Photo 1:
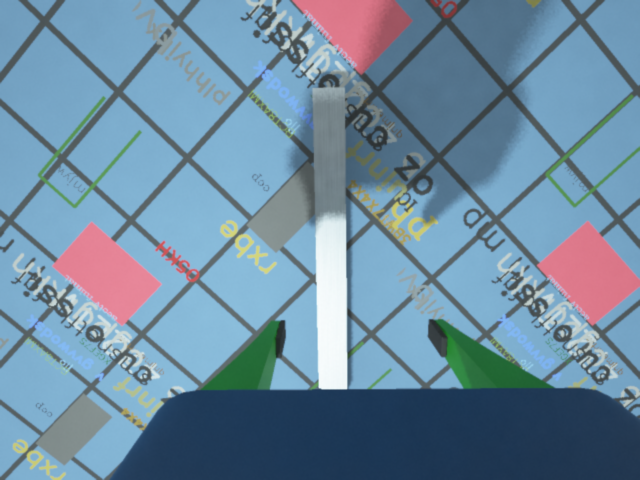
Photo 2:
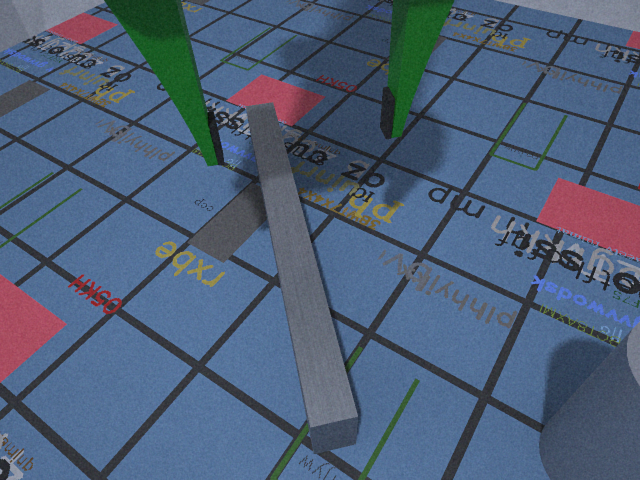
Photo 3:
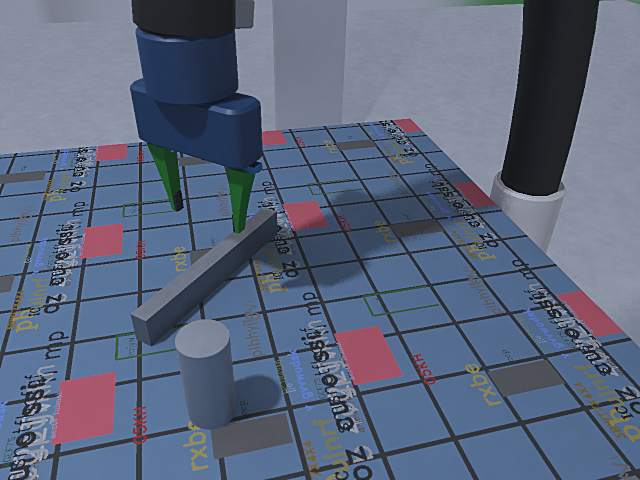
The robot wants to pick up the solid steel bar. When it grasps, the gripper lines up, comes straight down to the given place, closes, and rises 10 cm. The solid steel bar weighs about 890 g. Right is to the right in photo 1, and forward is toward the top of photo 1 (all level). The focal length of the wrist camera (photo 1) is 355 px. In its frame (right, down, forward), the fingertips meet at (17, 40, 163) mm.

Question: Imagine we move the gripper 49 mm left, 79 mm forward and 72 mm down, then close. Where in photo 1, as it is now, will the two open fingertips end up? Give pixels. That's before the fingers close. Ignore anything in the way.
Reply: (215, 160) and (320, 159)

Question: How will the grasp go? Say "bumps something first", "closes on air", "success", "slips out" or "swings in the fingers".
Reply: bumps something first
